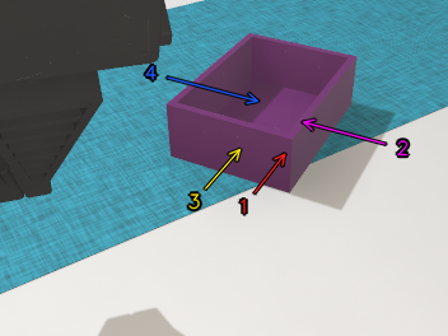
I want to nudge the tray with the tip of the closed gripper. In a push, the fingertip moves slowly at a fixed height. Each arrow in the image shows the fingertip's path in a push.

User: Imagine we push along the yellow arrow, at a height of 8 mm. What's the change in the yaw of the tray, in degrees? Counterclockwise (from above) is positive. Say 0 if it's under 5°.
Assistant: 0
